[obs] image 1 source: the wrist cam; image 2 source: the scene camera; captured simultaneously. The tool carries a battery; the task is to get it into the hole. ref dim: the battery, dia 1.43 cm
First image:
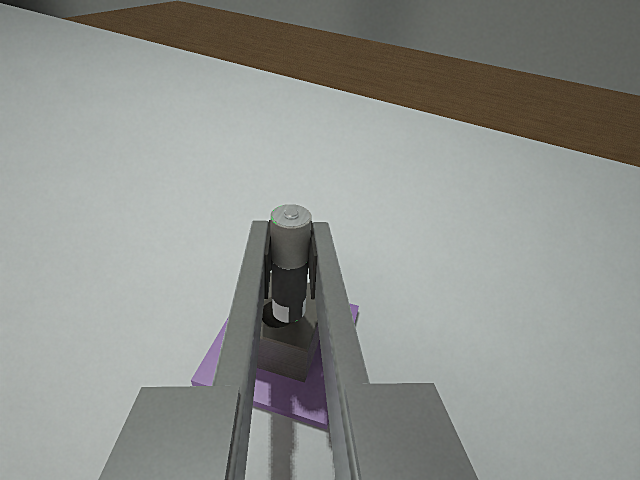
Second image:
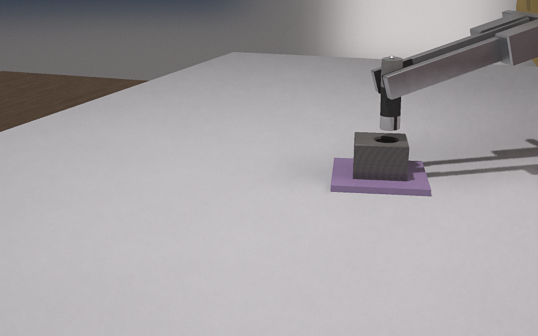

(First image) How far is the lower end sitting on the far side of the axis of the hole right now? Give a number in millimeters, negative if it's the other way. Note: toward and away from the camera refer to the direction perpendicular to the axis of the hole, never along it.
-4
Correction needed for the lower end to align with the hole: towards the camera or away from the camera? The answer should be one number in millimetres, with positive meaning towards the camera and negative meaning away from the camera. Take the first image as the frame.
-4
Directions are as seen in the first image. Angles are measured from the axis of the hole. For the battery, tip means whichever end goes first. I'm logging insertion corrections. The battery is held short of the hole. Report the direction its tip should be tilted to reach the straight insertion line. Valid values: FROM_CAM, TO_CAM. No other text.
FROM_CAM
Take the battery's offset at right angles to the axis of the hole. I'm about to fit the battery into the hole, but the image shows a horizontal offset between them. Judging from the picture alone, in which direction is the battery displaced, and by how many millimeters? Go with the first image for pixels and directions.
Right, 5 mm.
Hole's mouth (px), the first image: (277, 311)
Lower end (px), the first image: (288, 309)
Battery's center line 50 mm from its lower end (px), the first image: (291, 215)
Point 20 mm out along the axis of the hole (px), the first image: (277, 281)
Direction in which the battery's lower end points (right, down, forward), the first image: [-0.07, 0.77, 0.63]
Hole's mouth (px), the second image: (386, 139)
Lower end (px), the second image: (389, 128)
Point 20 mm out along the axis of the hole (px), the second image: (387, 111)
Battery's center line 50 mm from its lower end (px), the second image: (392, 58)
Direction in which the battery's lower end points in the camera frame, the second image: [0.03, 0.94, 0.33]
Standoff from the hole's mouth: 7 mm
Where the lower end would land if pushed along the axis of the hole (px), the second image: (389, 137)
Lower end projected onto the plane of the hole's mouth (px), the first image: (288, 319)
